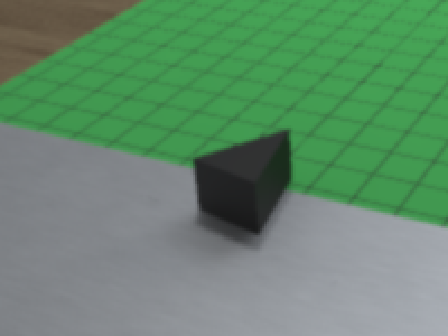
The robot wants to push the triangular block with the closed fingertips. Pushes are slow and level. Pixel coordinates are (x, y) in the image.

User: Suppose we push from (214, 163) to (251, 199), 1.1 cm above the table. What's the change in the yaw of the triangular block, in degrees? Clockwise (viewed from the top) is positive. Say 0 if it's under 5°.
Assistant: -59
